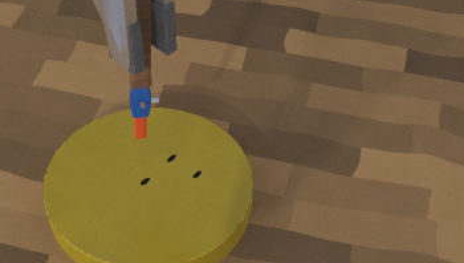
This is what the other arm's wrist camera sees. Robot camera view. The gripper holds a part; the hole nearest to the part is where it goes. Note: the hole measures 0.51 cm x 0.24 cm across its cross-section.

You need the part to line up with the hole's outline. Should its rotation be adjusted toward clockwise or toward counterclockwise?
It should be adjusted toward counterclockwise.
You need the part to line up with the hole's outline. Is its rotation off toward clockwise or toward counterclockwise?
It's off toward clockwise.
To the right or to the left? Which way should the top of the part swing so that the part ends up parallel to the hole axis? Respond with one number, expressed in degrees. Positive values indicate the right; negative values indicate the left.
-4
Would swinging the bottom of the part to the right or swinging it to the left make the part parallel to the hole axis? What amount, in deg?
right, 4 degrees
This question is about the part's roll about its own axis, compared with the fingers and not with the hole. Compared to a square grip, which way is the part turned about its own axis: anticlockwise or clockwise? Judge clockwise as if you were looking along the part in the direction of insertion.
clockwise
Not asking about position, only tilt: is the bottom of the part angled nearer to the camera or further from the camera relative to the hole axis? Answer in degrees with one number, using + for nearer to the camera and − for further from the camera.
+11
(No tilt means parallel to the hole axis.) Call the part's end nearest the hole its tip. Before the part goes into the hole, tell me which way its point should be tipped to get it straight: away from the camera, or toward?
Away
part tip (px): (140, 137)
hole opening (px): (145, 181)
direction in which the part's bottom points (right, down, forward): [-0.07, 0.74, 0.67]
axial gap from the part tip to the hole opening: 27 mm
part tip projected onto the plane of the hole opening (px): (144, 181)
